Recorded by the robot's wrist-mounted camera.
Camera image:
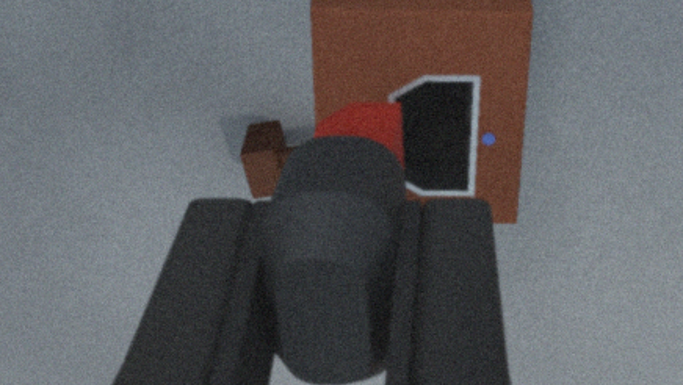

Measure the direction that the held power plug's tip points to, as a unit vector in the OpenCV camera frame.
[0.00, -0.40, 0.91]

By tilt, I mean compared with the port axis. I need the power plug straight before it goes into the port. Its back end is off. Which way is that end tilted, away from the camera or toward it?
Toward the camera.

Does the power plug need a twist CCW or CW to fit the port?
It needs a 3° twist CW.

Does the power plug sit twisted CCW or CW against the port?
It sits twisted 3° CCW.

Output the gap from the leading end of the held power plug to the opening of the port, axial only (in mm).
13.2

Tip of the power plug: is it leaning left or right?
Right.

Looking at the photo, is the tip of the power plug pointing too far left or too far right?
It's pointing too far right.

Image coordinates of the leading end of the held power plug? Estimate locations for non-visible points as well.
x=363, y=165

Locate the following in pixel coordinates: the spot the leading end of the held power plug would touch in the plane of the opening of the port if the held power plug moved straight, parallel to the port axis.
x=367, y=116

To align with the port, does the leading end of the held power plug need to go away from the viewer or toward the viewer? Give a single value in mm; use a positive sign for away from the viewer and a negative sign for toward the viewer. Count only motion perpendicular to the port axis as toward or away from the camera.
3.6

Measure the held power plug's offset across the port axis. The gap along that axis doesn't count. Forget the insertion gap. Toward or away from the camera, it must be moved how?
Away from the camera

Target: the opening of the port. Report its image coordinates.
x=432, y=137

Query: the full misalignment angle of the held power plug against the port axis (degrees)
7
